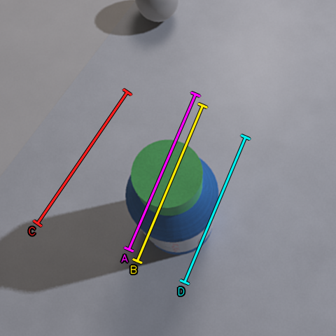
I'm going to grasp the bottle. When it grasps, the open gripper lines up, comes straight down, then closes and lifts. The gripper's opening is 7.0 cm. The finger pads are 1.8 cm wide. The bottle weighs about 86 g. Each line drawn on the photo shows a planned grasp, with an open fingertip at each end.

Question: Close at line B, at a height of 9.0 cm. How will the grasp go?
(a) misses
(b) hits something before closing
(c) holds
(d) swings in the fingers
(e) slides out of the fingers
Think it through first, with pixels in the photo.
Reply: Open fingertips: (137, 261) and (202, 105)
Way in: clear.
The fingers overlap it by 0.5 cm from their tips.
Width at the pads: 2.7 cm
Once gripped, the pads press on it head-on.
Weight: about 86 g
Center of mass: (175, 205), 0.2 cm horizontally from the middle of where it's gripped
The pads can hold that.
Answer: c
